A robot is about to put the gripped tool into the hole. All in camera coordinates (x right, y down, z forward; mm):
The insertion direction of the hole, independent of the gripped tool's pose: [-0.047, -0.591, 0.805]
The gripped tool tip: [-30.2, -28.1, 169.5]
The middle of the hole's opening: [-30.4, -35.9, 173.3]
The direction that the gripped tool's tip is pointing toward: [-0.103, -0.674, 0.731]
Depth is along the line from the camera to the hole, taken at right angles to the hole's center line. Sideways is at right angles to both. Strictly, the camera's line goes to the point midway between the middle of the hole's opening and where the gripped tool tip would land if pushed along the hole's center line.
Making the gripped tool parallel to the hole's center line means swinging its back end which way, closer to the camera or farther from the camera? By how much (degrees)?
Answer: closer, 5 degrees

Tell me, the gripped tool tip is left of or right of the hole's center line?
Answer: right

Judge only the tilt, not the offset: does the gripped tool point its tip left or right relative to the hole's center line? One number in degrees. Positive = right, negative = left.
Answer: -5

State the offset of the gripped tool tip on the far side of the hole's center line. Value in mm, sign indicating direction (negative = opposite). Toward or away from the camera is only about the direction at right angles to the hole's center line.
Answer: 4.0
